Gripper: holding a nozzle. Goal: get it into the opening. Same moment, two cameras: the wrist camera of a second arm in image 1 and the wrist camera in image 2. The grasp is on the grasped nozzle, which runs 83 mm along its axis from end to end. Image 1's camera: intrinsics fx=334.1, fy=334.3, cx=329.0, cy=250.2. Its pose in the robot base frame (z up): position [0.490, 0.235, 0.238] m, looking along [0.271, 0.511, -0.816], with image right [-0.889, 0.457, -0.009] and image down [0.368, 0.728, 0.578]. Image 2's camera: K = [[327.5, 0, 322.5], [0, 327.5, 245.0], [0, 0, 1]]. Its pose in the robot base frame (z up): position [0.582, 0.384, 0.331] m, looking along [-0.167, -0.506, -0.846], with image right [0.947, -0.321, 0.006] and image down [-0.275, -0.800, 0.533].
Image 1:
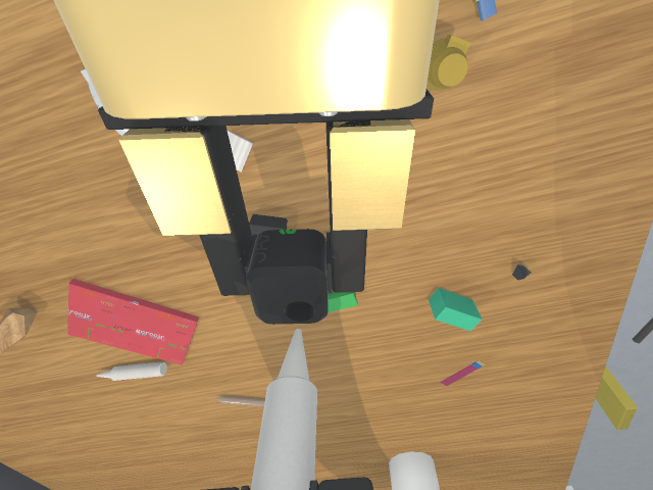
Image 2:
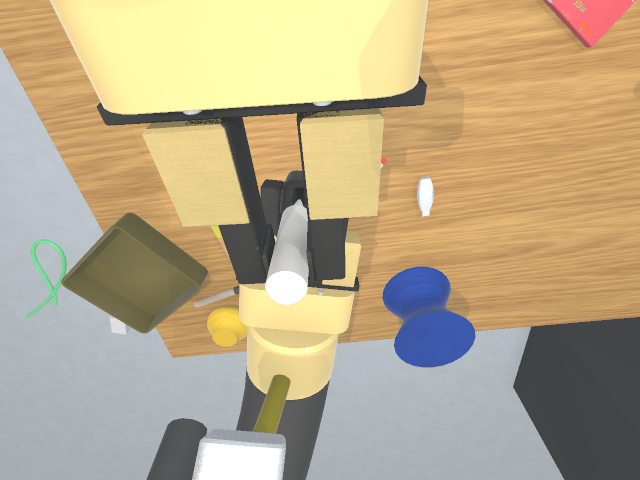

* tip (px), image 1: (298,330)
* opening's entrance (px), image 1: (299,311)
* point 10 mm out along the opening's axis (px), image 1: (298,333)
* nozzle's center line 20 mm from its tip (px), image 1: (293,381)
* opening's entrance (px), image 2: (300,196)
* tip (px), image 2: (299,201)
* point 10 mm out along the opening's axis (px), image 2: (299,202)
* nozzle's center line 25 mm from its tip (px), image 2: (296,220)
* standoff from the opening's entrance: 9 mm
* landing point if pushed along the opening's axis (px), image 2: (300,196)
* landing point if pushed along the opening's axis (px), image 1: (299,312)

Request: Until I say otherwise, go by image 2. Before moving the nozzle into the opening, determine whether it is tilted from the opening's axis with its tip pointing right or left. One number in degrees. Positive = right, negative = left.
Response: -1

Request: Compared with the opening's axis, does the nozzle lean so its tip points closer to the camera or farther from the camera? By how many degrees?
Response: 3 degrees closer

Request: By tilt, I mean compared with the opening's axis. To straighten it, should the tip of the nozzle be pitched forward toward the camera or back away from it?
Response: The tip should be pitched back away from the camera.

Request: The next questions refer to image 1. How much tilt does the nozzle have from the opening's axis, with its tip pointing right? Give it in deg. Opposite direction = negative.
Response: 1
